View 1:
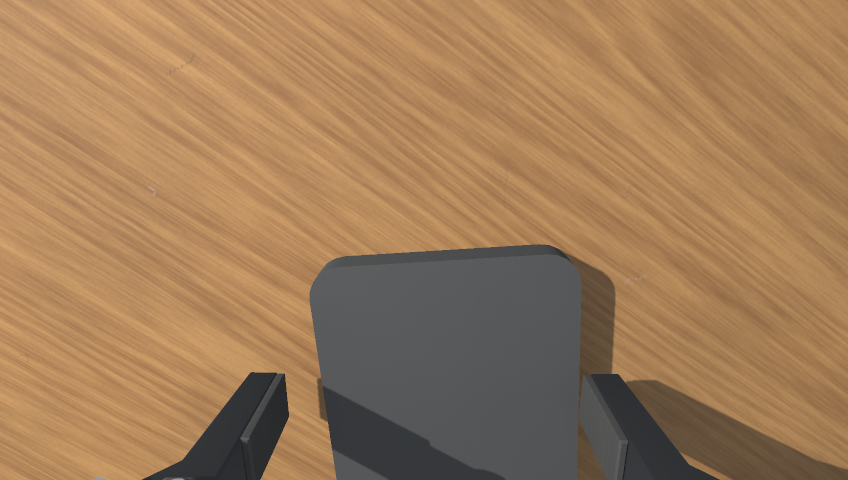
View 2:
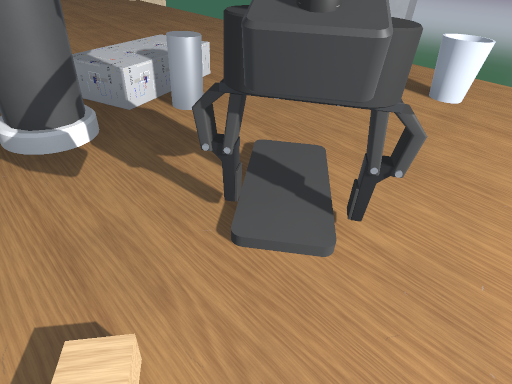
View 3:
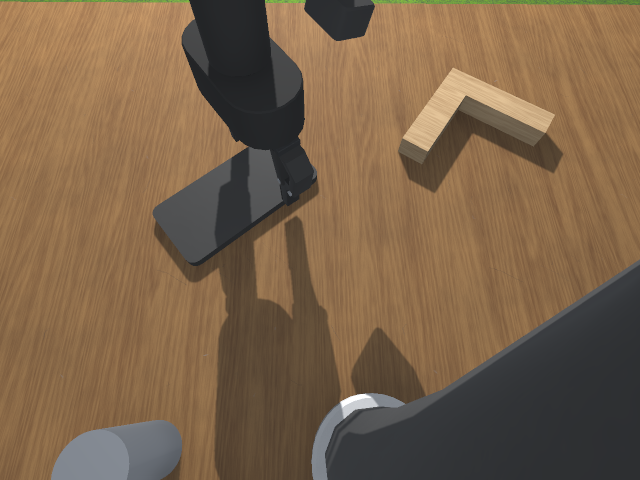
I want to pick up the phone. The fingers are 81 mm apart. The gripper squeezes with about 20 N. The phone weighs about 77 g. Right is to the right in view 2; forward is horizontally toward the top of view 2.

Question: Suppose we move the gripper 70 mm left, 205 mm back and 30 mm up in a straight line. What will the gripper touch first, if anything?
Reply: Nothing
